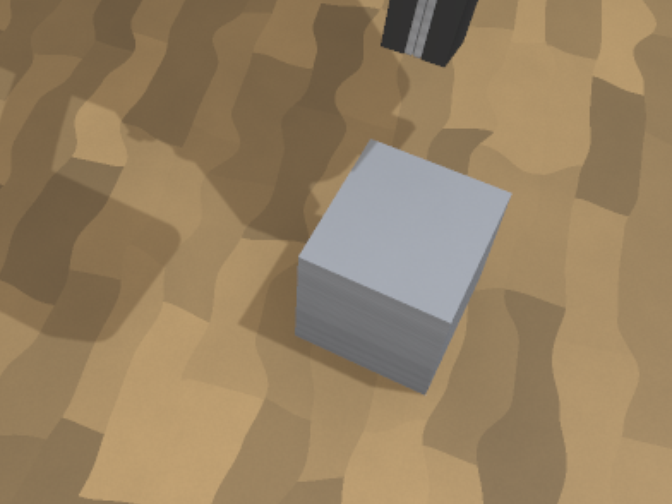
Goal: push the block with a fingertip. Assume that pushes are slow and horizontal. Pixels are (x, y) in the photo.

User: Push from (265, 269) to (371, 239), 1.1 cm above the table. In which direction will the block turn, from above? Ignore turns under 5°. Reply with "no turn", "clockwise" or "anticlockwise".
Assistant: clockwise
